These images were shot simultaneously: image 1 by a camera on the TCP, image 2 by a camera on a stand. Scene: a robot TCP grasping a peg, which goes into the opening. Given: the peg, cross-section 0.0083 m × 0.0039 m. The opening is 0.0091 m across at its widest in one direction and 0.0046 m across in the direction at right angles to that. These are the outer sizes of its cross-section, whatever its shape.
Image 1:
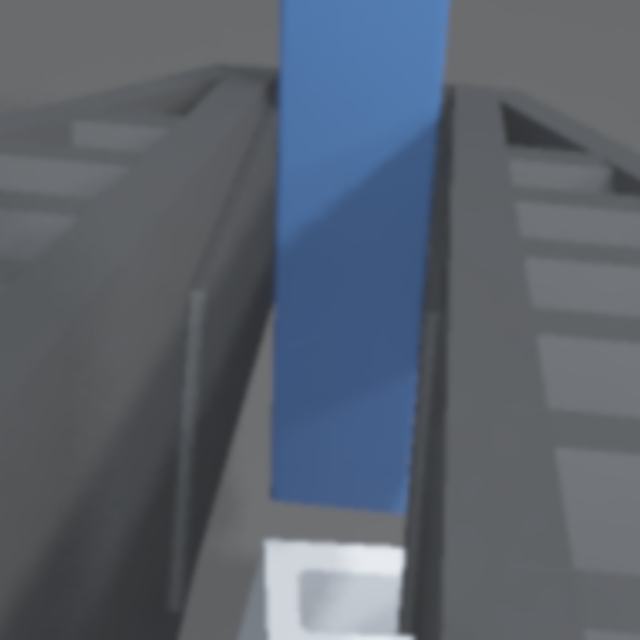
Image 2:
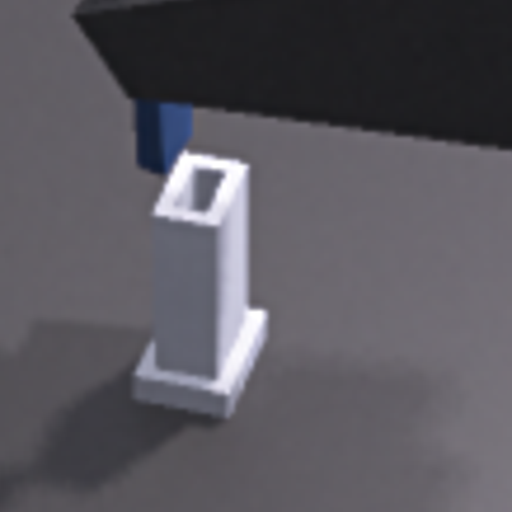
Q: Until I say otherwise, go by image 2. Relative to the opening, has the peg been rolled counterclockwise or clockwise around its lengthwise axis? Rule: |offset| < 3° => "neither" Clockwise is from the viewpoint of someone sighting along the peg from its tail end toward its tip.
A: Clockwise
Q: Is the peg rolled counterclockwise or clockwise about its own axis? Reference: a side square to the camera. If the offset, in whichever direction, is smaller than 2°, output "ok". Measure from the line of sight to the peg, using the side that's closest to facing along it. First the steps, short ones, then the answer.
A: Across its tip, its midline runs from (151, 146) to (179, 154)
Square to the camera, that would run from (149, 151) to (181, 149)
So it's rolled about 28° clockwise
Answer: Clockwise
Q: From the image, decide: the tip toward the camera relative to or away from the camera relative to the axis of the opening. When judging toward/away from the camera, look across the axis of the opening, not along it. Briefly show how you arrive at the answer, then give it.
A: Image 2: tip at (165, 150), opening at (200, 189)
Image 1: tip at (340, 481), opening at (369, 604)
Let g be the gap along the axis, d the offset away from image 2's camera, and s the offset to the right in image 2
s ≈ -4.2 mm
In image 2 it looks 4.8 mm out along the axis: 0.79 g + 0.61 d = 4.8
In image 1 it looks -4.1 mm across the axis (right is positive): 0.8 d + 0.6 s = -4.1
Solving: g = 7.6 mm, d = -2.0 mm
Answer: Toward
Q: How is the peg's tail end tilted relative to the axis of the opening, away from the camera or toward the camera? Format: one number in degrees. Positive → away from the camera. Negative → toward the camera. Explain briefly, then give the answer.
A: If it were straight, the peg would be seen about 53° from end-on
It's seen about 44° from end-on
Its tail end leans 53 - 44 = 9° toward the camera, so its tip points away from the camera
Answer: -9
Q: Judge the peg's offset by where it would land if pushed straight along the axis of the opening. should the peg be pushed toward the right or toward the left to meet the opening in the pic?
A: toward the right
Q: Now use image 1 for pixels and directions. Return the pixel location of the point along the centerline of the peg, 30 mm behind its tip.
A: (358, 136)
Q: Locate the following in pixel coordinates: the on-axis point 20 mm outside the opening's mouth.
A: (436, 401)
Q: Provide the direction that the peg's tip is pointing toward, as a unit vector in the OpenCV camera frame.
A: [-0.03, 0.77, 0.64]
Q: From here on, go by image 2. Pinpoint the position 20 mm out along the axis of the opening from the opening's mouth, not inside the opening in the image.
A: (199, 58)
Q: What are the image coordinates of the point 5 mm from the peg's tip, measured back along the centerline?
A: (163, 122)
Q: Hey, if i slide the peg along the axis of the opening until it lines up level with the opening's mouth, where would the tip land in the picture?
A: (166, 198)
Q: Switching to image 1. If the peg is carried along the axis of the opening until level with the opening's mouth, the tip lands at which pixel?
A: (318, 553)
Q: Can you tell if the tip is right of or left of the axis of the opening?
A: Left
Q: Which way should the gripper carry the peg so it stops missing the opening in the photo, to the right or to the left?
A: It should carry it to the right.
